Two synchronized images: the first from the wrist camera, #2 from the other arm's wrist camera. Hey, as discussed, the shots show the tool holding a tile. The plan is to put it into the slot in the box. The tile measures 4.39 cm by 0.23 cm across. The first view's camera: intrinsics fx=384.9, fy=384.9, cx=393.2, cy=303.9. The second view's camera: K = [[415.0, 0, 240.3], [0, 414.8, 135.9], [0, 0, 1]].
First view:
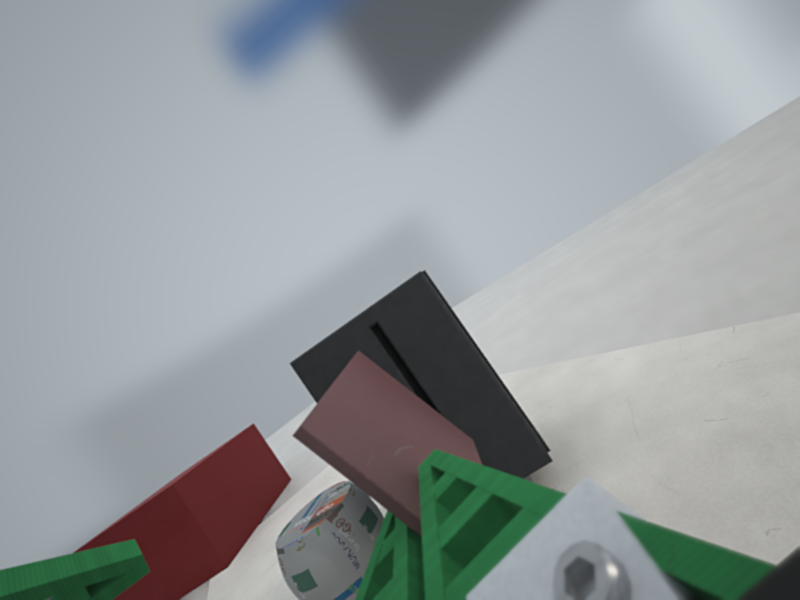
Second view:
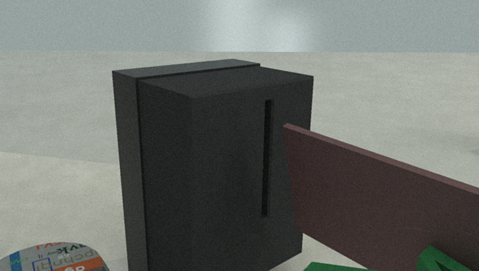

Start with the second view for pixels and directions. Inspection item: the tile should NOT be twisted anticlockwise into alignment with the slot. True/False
True
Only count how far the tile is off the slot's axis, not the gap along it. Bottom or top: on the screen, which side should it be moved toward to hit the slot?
top
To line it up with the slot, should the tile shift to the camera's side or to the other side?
the camera's side
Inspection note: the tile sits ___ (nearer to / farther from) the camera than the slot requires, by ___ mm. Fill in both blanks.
Farther from, 1.3 mm
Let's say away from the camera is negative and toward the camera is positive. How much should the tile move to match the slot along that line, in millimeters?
+1.3 mm
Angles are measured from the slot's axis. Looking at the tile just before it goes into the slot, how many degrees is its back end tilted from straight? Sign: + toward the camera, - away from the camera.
-3.7°
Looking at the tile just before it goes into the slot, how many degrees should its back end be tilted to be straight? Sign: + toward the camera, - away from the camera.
+3.7°
